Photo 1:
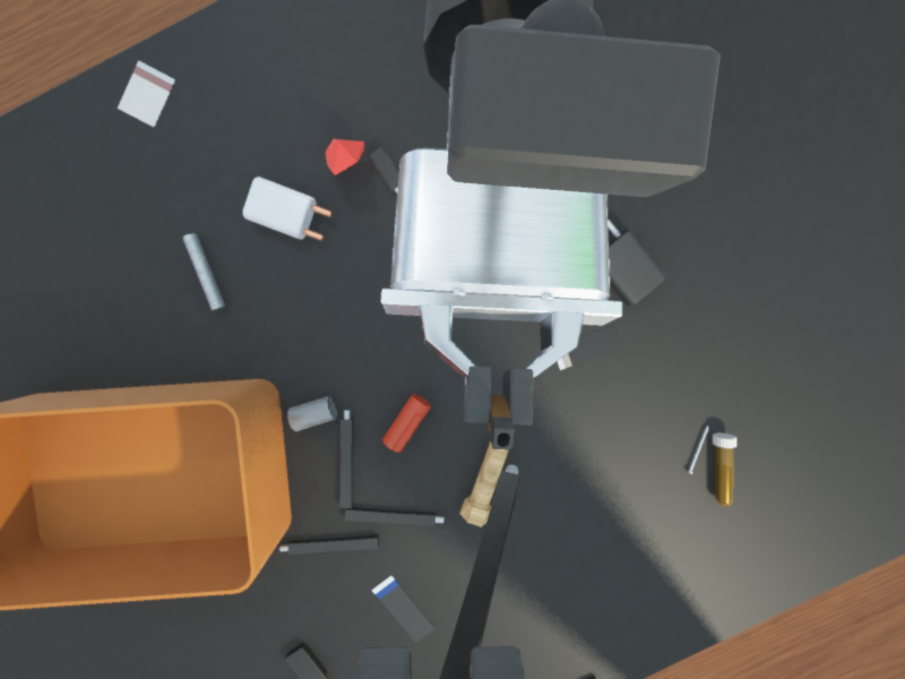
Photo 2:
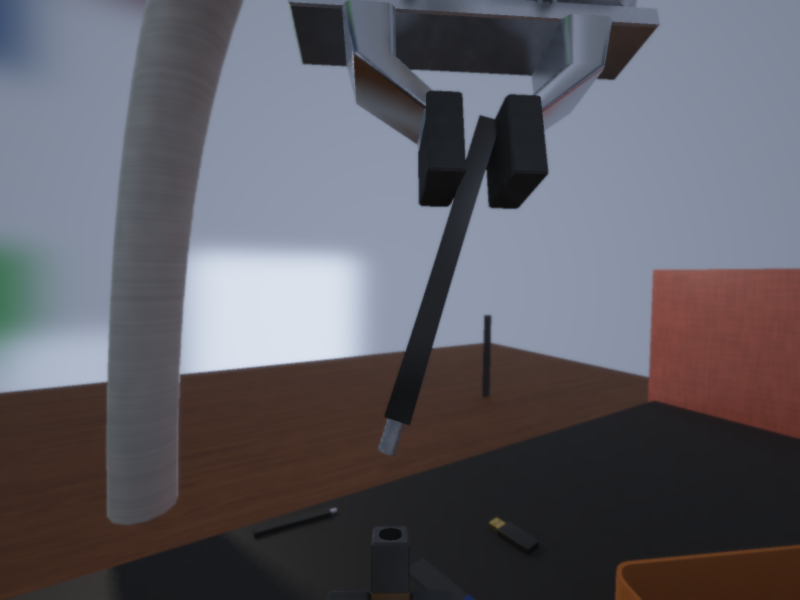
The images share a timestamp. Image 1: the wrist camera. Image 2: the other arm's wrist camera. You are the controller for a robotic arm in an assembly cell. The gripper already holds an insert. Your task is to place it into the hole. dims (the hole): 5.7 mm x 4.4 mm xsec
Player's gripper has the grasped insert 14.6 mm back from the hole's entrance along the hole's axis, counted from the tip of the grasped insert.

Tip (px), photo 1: (512, 471)
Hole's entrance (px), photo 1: (503, 439)
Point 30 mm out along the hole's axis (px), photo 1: (518, 504)
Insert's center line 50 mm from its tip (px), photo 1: (472, 623)
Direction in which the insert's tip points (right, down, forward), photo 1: [0.30, -0.31, 0.90]
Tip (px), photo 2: (386, 451)
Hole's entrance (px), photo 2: (390, 533)
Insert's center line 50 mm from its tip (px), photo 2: (453, 236)
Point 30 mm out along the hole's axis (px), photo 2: (390, 375)
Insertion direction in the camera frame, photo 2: [0.00, 0.97, -0.23]
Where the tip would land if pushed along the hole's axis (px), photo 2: (386, 531)
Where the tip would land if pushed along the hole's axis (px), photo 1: (505, 443)
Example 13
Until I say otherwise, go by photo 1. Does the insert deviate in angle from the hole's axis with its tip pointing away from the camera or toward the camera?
Away
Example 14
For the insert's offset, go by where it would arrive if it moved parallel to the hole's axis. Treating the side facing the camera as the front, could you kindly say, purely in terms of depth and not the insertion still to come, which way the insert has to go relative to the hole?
Toward the front
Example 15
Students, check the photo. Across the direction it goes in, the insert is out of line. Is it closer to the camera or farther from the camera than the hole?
Farther
